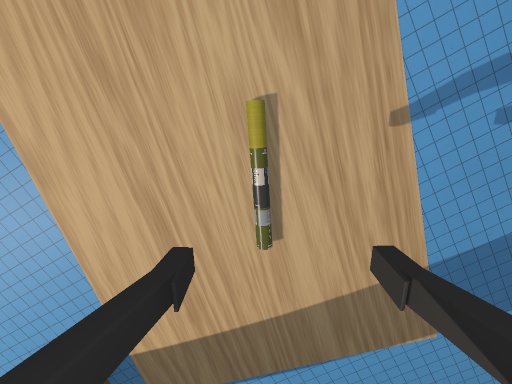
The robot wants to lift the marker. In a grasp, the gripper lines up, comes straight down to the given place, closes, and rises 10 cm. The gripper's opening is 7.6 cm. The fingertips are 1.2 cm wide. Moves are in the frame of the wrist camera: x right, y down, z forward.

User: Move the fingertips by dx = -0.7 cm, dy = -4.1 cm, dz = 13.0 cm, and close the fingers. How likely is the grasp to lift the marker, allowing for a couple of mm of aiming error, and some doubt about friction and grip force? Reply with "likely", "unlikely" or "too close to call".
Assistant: too close to call
